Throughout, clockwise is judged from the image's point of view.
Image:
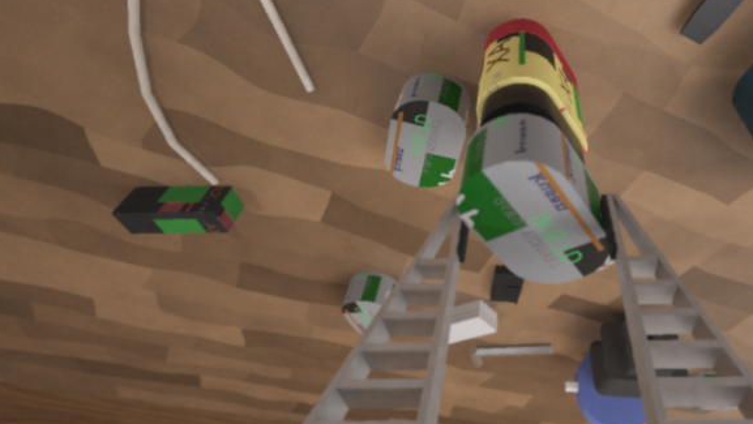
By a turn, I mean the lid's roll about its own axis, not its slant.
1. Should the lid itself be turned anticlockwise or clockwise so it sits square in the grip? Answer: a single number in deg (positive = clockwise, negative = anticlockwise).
+28.3
